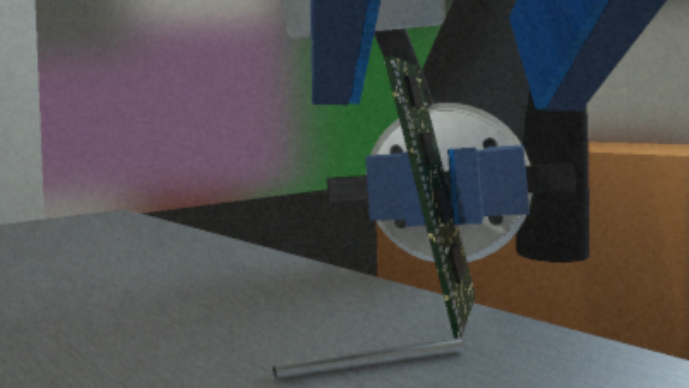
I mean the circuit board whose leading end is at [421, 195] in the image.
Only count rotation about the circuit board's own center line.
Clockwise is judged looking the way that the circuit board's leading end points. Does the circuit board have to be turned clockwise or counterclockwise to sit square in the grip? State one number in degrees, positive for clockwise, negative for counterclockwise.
-9

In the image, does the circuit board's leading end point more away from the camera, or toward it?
Toward
